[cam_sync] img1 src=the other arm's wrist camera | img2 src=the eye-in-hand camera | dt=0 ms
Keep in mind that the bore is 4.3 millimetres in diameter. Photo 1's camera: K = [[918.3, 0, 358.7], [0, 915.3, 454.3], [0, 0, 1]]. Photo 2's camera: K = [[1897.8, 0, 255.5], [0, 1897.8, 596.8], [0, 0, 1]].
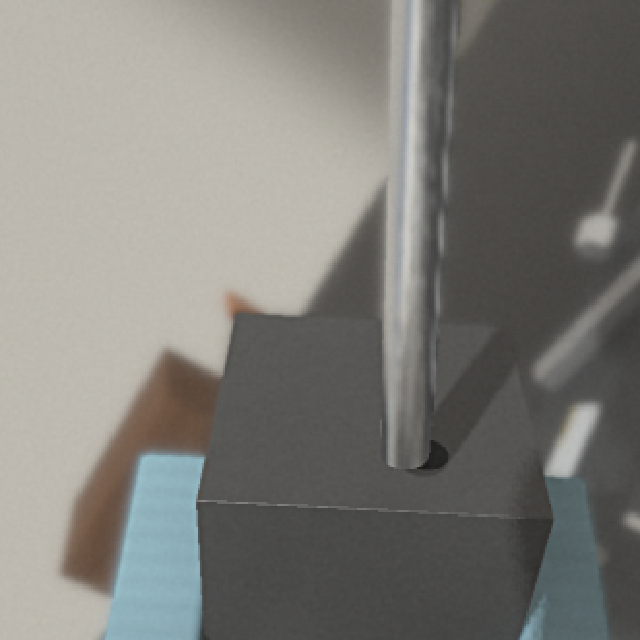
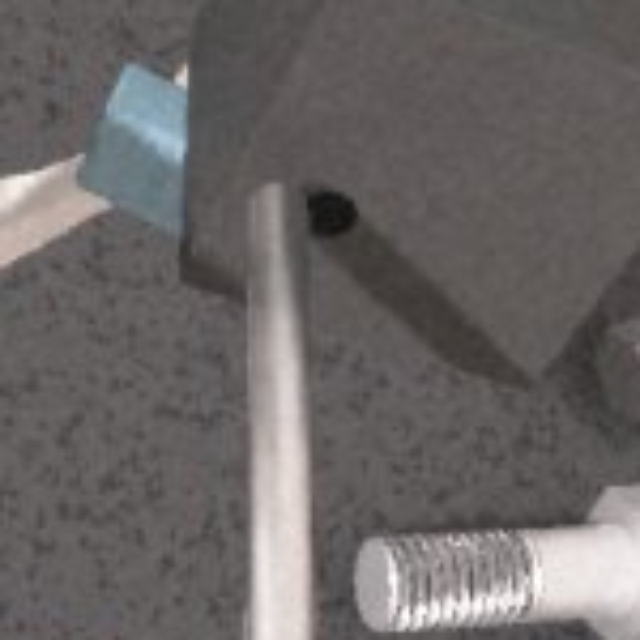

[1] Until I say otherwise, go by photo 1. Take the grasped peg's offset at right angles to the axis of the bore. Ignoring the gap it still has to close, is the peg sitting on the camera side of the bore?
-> Yes
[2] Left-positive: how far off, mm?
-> 1.7 mm
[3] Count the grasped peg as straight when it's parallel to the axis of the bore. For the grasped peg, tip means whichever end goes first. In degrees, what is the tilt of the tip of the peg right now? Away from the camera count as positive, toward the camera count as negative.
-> +2°
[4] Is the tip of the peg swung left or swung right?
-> It's swung right.
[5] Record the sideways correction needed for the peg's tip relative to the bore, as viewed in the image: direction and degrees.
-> Left, 4°
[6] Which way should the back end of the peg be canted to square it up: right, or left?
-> It should be canted right.
